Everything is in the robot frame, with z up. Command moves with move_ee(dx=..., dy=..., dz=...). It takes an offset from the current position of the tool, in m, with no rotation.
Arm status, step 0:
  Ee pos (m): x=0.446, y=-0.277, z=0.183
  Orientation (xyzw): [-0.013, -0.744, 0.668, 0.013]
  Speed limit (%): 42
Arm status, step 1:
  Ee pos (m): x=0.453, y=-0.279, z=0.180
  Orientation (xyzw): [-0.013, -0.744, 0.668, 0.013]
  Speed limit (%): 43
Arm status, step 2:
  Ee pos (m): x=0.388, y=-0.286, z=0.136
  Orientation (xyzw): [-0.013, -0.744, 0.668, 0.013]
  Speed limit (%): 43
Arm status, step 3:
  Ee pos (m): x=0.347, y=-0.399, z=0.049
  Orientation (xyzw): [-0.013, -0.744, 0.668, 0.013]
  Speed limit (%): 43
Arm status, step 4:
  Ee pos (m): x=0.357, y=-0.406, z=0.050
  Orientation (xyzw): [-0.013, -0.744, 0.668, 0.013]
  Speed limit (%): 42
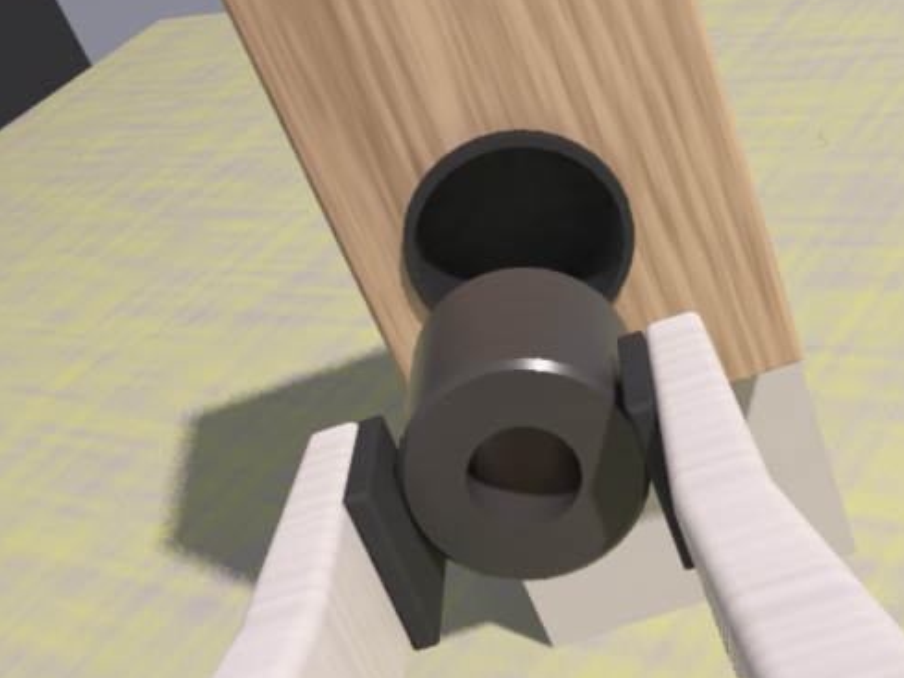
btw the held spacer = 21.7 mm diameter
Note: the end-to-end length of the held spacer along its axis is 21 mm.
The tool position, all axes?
x=0.357, y=-0.406, z=0.050

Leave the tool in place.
move_ee(dx=0.000, dy=0.000, dz=0.000)

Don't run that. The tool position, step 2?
x=0.388, y=-0.286, z=0.136
